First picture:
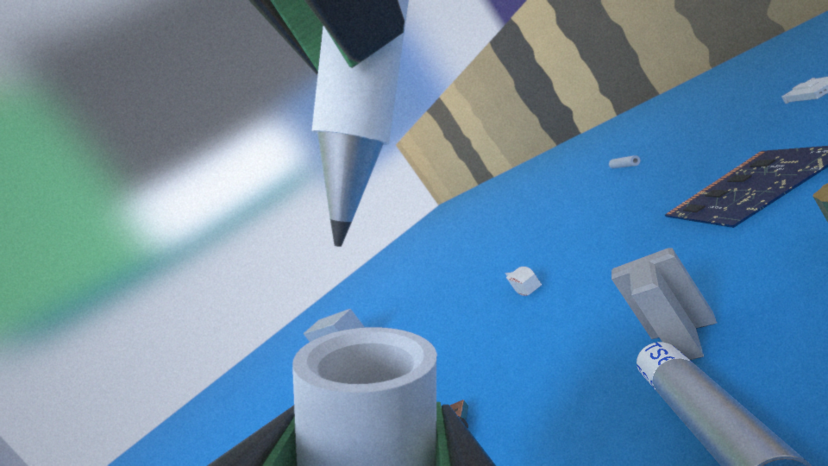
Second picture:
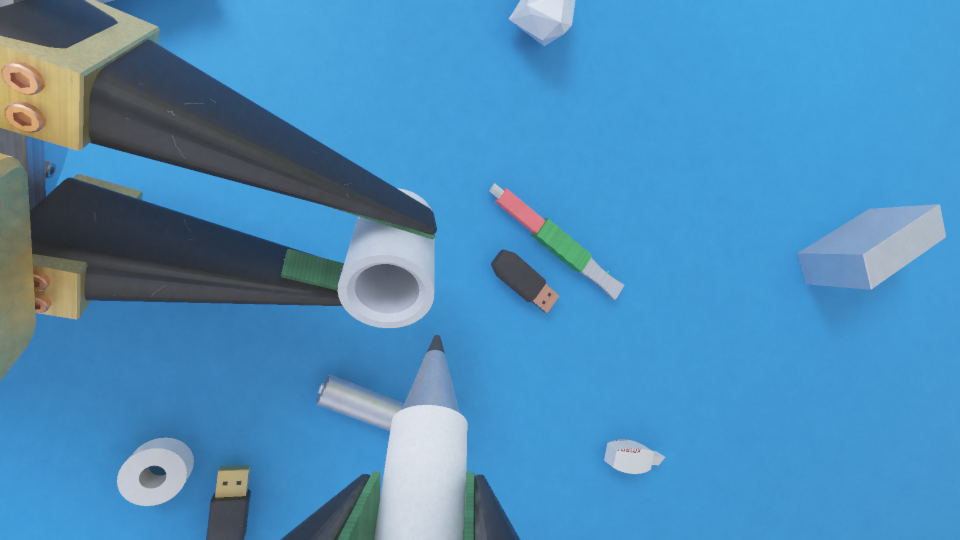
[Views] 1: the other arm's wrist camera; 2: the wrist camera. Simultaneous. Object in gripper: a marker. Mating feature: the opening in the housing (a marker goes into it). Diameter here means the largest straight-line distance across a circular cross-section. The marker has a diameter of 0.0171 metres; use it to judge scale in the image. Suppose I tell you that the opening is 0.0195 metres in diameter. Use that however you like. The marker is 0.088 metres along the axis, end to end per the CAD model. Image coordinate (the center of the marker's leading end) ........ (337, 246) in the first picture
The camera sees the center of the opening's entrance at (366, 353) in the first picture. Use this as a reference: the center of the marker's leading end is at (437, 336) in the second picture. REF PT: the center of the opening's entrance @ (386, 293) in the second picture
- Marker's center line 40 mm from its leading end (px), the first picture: (359, 66)
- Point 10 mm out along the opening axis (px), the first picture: (365, 306)
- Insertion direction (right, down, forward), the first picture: [0.00, 0.99, 0.13]
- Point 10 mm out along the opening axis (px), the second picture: (383, 316)
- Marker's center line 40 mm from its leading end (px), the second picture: (423, 496)
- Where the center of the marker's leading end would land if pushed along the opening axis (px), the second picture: (437, 289)
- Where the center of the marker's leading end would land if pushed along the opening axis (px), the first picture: (340, 329)
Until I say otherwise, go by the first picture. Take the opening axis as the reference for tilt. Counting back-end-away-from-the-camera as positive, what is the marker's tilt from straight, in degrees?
-1.8 degrees
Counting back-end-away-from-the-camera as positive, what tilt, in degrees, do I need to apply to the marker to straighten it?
1.8 degrees
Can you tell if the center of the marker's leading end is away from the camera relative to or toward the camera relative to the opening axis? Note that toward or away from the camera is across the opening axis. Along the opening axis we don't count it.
Away
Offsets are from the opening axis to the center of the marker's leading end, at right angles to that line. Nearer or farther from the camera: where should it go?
nearer
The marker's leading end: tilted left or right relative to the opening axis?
Left
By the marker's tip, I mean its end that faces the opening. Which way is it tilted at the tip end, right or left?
left
